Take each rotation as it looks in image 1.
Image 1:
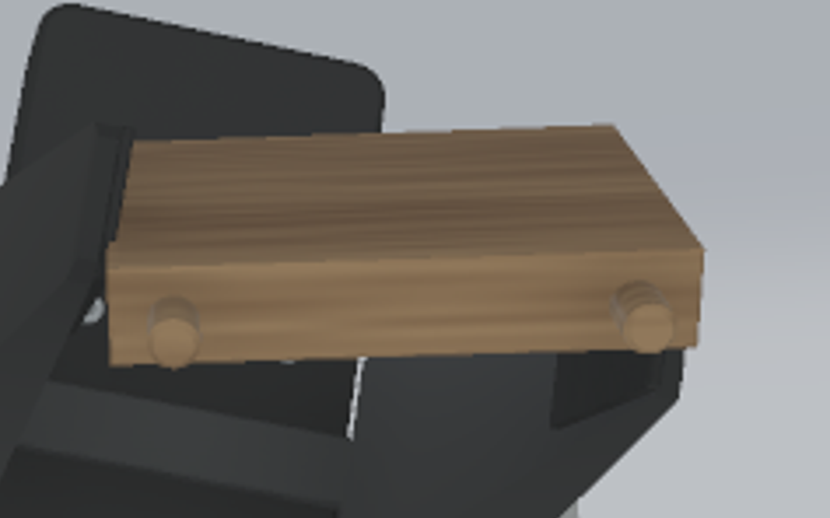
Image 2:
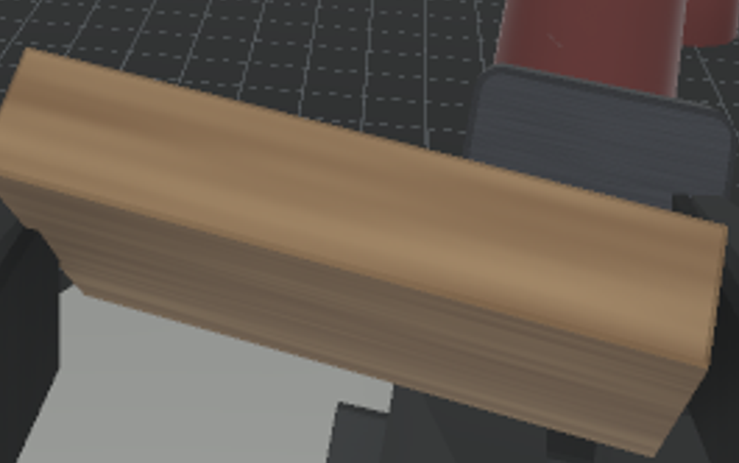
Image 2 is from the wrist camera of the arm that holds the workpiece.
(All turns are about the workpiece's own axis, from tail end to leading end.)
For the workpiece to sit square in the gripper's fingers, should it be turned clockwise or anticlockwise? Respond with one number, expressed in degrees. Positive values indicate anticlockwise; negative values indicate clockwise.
-15.2
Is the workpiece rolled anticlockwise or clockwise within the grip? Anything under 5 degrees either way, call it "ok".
Anticlockwise
